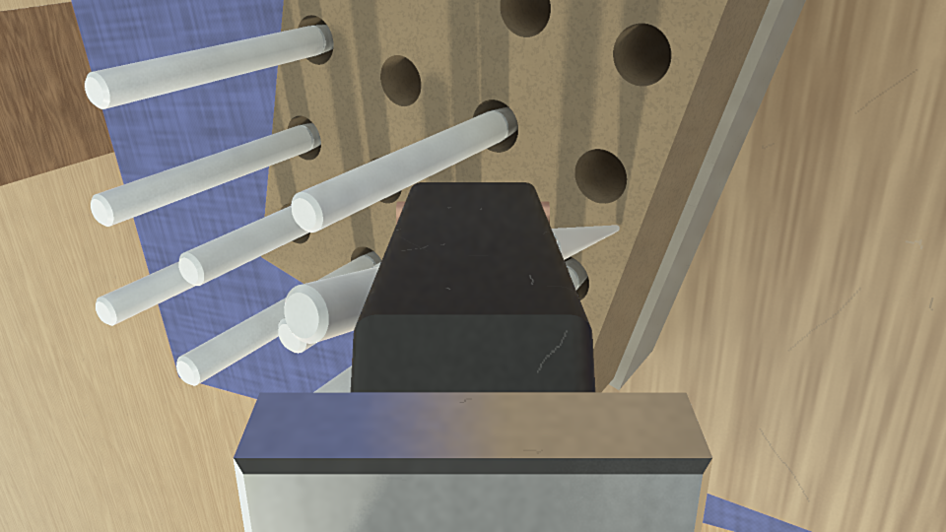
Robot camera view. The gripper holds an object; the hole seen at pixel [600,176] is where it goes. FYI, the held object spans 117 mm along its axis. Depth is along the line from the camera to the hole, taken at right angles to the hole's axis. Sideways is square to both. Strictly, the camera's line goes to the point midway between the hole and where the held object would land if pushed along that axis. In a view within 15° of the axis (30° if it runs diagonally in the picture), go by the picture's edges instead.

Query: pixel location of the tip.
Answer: (616, 228)

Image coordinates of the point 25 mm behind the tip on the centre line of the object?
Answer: (575, 239)

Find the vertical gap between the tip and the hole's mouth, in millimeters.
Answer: 1.3 mm

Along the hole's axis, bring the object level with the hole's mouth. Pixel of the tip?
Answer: (618, 226)

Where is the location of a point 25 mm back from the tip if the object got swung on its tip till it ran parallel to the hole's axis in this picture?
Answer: (573, 262)

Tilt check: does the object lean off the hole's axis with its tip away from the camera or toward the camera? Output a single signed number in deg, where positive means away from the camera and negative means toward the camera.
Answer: 9

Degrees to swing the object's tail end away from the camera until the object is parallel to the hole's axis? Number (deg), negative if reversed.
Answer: 9

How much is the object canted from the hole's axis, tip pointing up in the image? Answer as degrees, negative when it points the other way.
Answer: -10

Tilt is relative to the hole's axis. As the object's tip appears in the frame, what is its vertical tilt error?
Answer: Tip tilted down
